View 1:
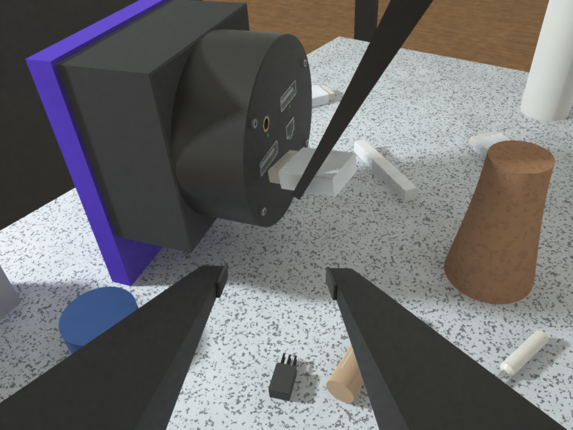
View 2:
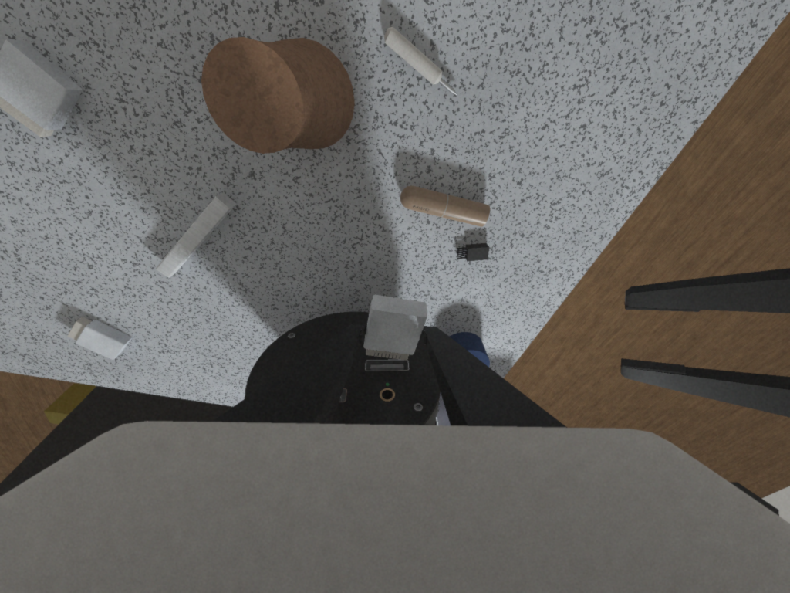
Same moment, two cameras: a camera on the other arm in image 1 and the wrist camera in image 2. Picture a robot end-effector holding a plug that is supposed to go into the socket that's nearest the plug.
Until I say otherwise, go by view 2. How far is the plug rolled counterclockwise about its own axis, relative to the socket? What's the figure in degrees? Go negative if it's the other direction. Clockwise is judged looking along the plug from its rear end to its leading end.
-2
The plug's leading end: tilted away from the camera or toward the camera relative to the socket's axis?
away
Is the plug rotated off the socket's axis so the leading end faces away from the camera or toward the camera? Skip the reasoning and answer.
away
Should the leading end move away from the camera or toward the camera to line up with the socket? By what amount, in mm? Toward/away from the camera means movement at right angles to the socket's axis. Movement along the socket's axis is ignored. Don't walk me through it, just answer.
toward, 4.3 mm
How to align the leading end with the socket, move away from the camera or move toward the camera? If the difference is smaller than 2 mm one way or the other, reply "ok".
toward
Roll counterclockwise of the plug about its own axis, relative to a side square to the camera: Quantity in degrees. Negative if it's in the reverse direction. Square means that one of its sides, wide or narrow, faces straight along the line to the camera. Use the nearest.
+10
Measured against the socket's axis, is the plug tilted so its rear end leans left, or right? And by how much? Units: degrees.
right, 9°
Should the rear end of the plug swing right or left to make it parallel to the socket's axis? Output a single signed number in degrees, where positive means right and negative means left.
-9
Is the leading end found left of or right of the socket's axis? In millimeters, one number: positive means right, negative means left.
-0.2
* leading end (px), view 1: (280, 165)
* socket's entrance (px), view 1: (269, 157)
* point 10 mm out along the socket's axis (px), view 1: (285, 160)
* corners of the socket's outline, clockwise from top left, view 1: (276, 140), (277, 152), (261, 176), (260, 163)
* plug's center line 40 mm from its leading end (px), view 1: (344, 174)
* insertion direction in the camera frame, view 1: [-0.94, -0.17, 0.30]
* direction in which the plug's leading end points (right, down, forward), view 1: [-0.85, -0.16, 0.49]
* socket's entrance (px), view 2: (387, 365)
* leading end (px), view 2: (386, 352)
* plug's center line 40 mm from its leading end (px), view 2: (399, 306)
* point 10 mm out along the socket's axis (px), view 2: (387, 353)
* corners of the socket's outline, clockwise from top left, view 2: (366, 360), (407, 360), (408, 369), (365, 370)
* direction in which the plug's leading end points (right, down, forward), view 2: [-0.19, 0.73, 0.66]
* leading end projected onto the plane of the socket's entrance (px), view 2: (386, 359)
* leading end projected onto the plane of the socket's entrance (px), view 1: (269, 164)
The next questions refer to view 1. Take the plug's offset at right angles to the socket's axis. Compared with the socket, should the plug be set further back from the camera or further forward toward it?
Further forward
